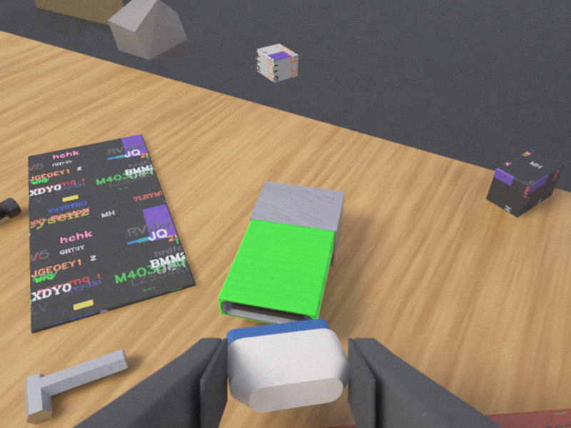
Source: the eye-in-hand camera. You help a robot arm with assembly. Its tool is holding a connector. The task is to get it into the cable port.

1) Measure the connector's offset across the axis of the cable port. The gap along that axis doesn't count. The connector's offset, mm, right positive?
5 mm
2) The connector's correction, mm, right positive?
-5 mm
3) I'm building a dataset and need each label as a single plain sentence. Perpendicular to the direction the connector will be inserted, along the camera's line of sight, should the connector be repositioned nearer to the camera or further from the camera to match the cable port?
It should be repositioned further from the camera.
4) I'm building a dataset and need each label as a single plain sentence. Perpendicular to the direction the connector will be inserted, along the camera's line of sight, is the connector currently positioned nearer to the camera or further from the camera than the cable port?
It is positioned nearer to the camera.
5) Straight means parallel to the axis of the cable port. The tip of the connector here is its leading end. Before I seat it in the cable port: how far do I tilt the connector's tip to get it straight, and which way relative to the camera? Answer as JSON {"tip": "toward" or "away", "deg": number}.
{"tip": "toward", "deg": 23}
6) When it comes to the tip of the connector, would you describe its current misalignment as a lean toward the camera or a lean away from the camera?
Away
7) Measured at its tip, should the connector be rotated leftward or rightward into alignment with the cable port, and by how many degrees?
Rightward, 19°
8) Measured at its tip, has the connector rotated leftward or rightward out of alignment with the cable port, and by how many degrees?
Leftward, 19°
